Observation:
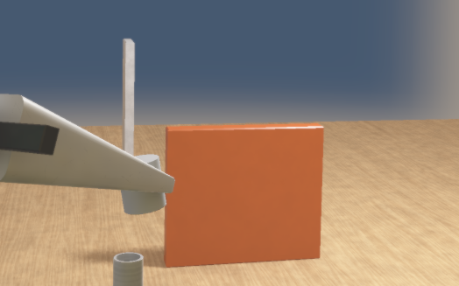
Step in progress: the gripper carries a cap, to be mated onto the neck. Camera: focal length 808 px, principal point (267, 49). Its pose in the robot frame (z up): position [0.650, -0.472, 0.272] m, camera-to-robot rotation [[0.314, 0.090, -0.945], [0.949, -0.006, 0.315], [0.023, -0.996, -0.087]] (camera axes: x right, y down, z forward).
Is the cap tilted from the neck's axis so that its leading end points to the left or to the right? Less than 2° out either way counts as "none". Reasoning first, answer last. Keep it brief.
Leading end at (145, 207)
10 mm back along its center line: (142, 187)
If it were straight, that would be at (145, 186)
The difference has a component of 3.5 px to the left
At about 2.17 px/mm, that's 3.5 / 2.17 = 1.6 mm
Its top leans asin(1.6 / 10) = 9° that way, so its leading end points to the right
Final answer: Right

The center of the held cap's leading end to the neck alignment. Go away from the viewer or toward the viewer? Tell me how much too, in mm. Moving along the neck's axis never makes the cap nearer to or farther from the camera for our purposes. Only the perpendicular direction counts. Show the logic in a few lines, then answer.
Leading end at (145, 207), neck at (128, 257)
Gap along the axis ≈ 19.4 mm
Pushed straight on, it lands at (144, 248)
Its miss has a component of 8.4 px away from the viewer
Scale that way ≈ 0.73 px/mm
Offset = 8.4 / 0.73 = 11.5 mm
Final answer: Toward, 11.5 mm

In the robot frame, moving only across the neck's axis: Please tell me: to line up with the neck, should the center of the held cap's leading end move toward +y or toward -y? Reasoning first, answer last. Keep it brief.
Move to the right ≈ -7.6 mm, along [0.16, 0.99, 0.00]
Move away from the viewer ≈ -11.5 mm, along [-0.99, 0.16, 0.00]
y: -7.6 × 0.99 + -11.5 × 0.16 = -9.4 mm
Final answer: -y

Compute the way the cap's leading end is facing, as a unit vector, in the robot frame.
[0.03, 0.16, -0.99]

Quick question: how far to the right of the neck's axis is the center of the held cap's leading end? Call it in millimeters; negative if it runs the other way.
7.6

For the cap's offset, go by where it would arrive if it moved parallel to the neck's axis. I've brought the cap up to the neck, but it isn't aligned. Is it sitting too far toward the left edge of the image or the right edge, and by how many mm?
The right edge, 7.6 mm

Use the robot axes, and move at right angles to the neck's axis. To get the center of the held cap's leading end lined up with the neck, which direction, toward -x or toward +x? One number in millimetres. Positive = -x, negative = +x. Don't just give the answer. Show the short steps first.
Move to the right ≈ -7.6 mm, along [0.16, 0.99, 0.00]
Move away from the viewer ≈ -11.5 mm, along [-0.99, 0.16, 0.00]
x: -7.6 × 0.16 + -11.5 × -0.99 = 10.2 mm
Final answer: -10.2

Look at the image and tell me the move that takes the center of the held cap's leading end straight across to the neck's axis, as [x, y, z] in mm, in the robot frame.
[10.1, -9.4, 0.0]
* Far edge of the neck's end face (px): (128, 252)
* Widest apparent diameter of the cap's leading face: 43 px
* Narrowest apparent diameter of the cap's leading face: 12 px
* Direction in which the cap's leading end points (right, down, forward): [0.14, 0.98, 0.11]
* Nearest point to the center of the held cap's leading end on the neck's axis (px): (128, 215)
